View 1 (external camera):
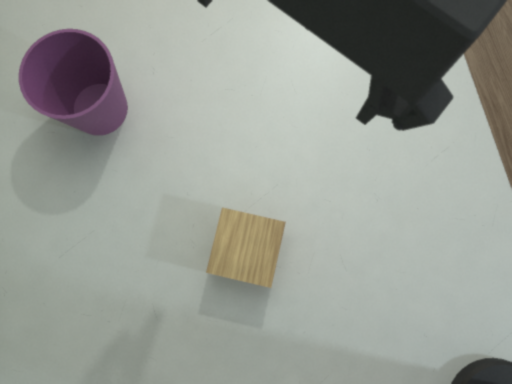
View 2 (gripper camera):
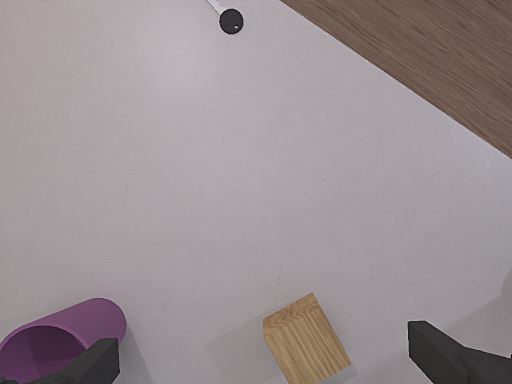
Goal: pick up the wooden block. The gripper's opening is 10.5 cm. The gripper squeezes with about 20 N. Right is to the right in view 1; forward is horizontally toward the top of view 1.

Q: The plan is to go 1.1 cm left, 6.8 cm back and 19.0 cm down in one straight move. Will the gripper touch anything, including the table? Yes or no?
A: No
